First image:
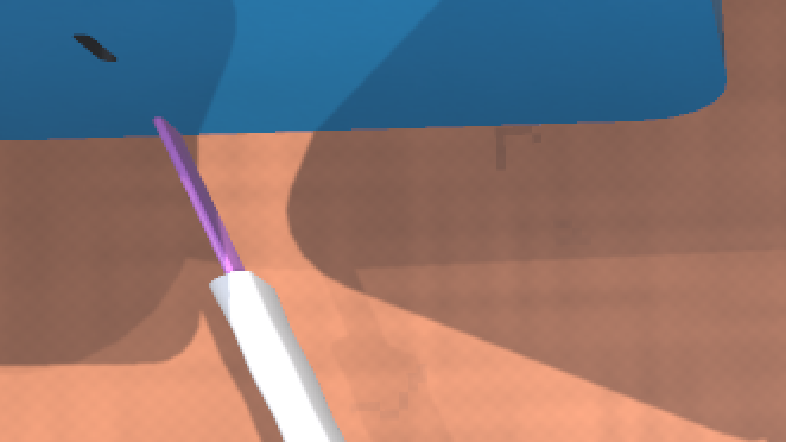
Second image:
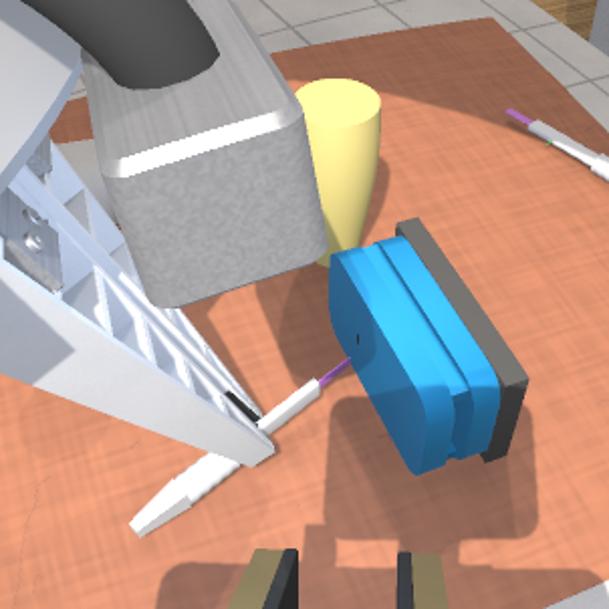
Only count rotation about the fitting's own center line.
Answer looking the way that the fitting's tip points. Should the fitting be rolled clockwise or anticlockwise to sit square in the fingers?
Anticlockwise
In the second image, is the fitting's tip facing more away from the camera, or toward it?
Away
